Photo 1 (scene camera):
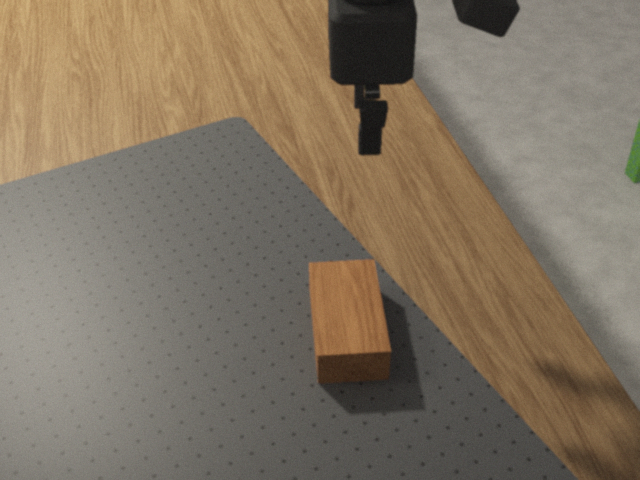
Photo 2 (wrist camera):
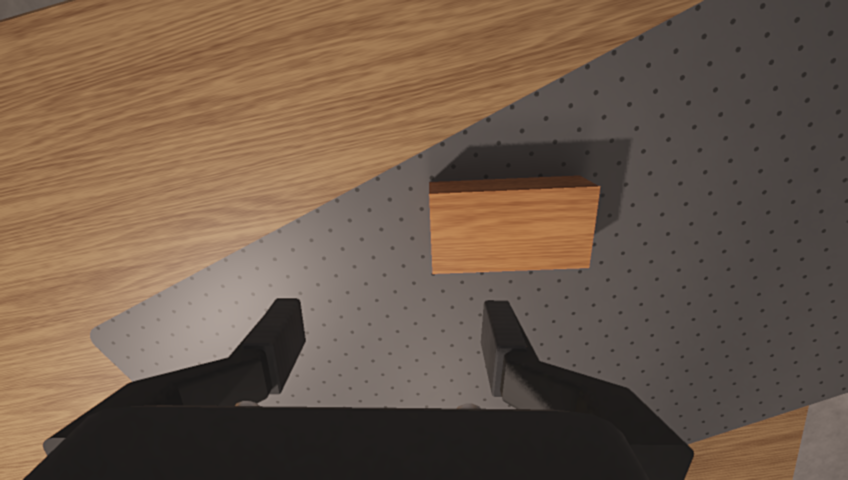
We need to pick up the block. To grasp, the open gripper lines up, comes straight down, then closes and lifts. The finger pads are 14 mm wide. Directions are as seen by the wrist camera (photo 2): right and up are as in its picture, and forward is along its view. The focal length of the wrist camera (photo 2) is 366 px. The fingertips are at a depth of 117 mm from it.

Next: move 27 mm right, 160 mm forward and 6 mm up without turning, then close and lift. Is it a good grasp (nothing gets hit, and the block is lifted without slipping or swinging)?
No
